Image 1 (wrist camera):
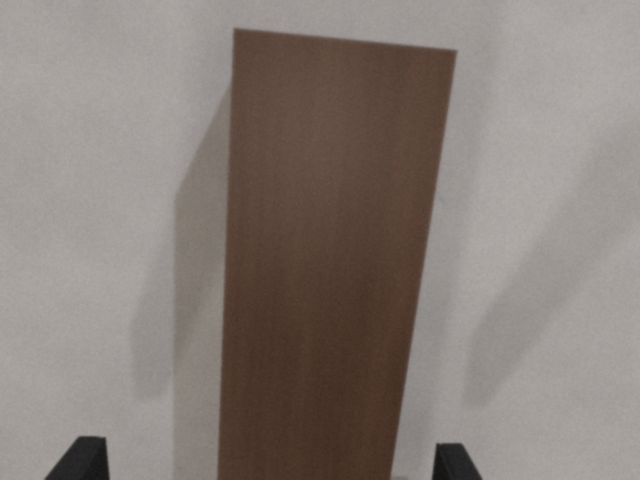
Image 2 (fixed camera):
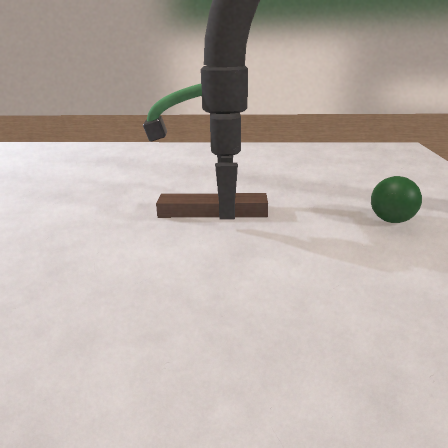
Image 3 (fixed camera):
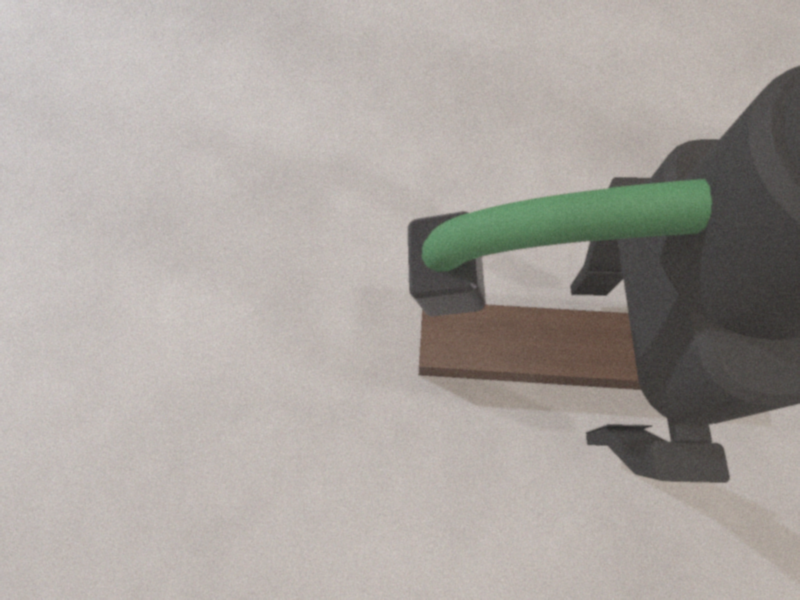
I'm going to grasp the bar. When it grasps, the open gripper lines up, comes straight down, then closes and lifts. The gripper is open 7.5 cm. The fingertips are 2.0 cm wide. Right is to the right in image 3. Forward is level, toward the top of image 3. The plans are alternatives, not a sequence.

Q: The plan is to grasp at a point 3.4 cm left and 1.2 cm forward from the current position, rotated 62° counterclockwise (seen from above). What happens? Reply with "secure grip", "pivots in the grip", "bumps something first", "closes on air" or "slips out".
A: bumps something first

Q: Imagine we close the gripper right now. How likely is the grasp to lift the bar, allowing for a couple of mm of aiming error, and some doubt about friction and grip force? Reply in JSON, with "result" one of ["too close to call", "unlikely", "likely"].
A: {"result": "likely"}

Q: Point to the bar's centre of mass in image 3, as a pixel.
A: [558, 347]

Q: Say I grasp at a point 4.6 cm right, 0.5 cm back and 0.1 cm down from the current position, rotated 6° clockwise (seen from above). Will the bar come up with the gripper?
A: Yes

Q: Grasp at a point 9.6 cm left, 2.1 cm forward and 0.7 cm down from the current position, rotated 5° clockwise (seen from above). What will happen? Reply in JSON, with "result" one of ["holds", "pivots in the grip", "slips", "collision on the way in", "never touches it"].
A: {"result": "holds"}

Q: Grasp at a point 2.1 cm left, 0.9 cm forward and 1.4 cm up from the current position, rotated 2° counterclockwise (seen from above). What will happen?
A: The fingers miss it, and close on air.

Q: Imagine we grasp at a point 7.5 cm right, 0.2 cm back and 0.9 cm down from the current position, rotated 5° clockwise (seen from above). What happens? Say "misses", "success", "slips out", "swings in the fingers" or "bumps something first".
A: misses

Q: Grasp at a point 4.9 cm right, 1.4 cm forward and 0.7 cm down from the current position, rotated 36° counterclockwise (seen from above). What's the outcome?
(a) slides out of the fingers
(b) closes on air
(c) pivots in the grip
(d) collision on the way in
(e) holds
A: a

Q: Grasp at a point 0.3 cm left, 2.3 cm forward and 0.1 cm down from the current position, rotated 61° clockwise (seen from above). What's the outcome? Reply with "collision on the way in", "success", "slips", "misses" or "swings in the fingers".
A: collision on the way in

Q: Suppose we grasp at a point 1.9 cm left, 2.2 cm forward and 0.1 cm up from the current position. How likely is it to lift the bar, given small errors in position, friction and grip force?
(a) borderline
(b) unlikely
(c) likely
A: c

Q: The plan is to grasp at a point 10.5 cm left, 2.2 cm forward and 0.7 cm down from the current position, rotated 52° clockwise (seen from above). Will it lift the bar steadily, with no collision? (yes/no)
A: no

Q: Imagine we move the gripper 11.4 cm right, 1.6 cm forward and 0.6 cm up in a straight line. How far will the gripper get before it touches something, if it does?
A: All the way
